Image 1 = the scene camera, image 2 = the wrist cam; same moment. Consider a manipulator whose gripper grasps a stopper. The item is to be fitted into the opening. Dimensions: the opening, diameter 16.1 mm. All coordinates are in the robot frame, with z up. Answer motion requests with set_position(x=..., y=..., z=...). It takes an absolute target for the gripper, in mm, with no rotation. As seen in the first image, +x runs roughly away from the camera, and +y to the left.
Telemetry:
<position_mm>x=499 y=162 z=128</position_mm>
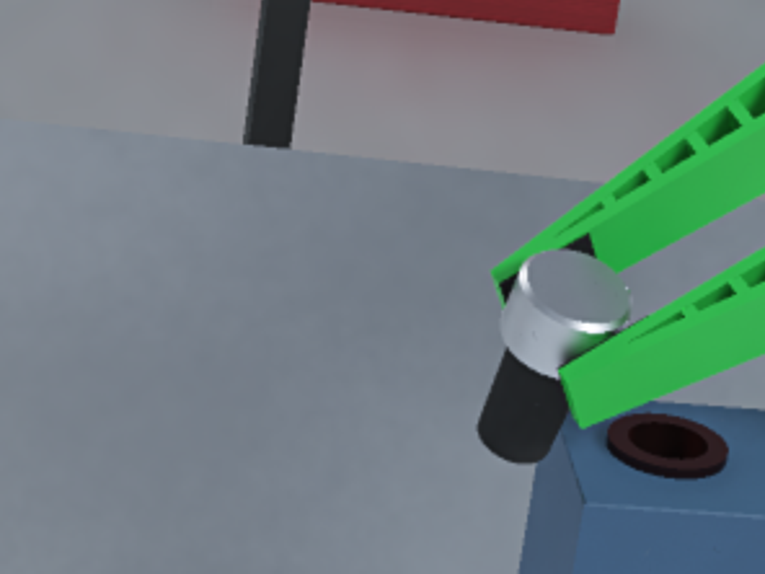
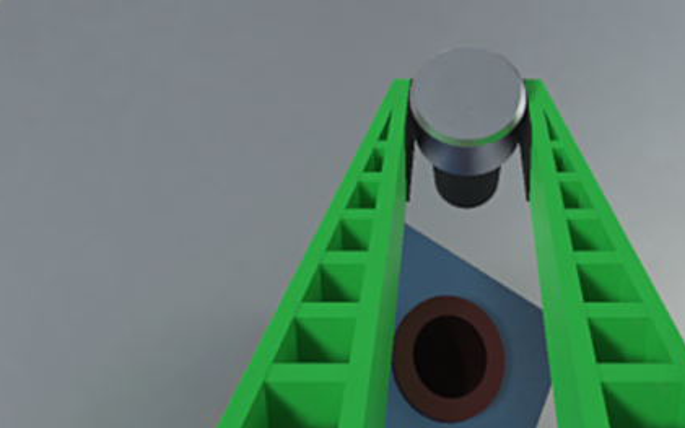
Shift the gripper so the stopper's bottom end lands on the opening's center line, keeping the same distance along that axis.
set_position(x=520, y=132, z=128)
